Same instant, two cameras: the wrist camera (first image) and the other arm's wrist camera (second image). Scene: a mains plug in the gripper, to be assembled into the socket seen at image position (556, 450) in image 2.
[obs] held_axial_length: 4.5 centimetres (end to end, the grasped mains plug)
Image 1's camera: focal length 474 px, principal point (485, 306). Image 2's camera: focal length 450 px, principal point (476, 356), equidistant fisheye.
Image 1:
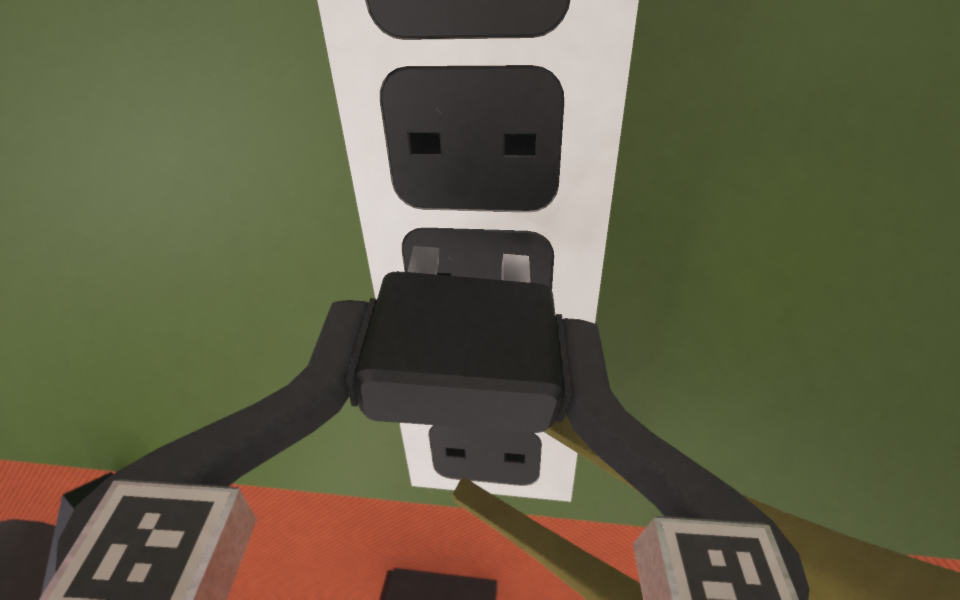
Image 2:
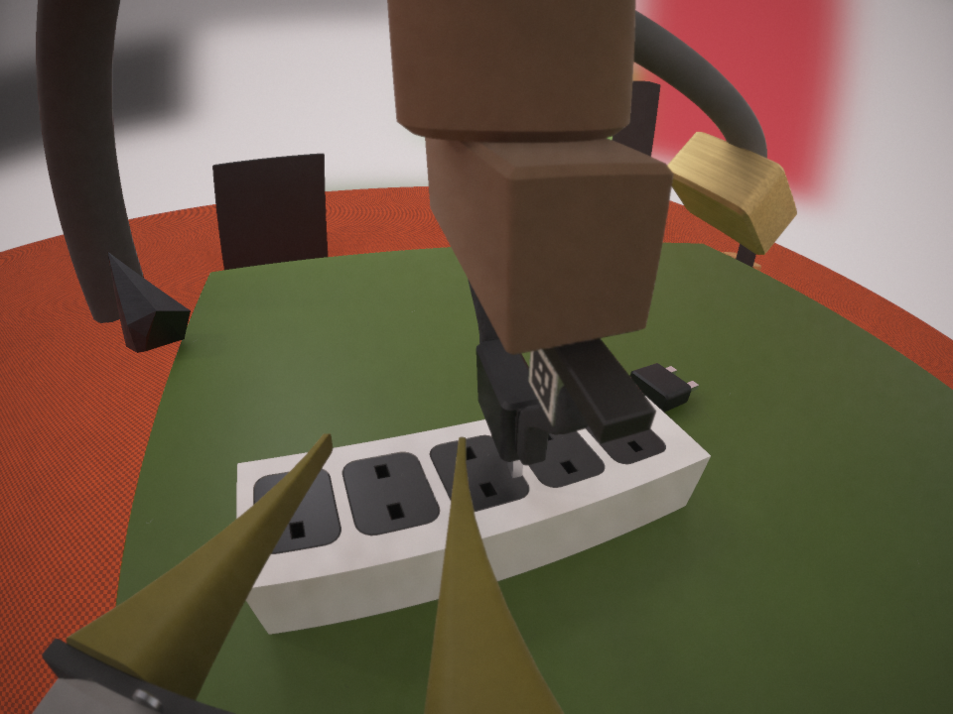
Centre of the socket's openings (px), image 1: (471, 144)
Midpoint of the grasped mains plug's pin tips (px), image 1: (471, 256)
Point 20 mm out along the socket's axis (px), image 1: (456, 175)
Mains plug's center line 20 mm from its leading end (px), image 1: (466, 312)
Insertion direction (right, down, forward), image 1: [0.13, -0.58, 0.81]
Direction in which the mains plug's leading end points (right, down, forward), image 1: [0.03, -0.69, 0.73]
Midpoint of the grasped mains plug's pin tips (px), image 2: (506, 451)
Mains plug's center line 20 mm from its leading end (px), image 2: (507, 418)
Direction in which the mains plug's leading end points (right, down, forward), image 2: [0.03, 0.78, 0.62]
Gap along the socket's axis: 6.9 mm
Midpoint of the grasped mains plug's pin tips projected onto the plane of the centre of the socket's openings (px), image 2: (504, 463)
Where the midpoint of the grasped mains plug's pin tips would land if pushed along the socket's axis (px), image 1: (475, 243)
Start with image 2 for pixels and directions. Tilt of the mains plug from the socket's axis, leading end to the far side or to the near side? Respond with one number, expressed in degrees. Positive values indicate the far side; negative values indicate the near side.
8.9
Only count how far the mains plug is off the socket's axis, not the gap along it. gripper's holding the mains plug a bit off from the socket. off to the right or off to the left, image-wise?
to the left
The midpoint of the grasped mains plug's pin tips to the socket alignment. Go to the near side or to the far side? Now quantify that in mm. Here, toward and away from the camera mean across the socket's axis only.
14.3 mm to the far side
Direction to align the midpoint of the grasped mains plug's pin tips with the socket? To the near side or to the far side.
Far side
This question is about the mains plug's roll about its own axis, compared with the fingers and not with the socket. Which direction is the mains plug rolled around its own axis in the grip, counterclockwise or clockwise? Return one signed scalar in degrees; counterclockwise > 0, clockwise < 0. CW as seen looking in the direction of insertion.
0.0
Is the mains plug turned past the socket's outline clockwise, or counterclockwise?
clockwise
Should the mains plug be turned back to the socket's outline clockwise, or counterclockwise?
counterclockwise
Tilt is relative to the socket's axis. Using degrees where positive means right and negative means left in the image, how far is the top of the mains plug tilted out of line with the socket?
-3.6°
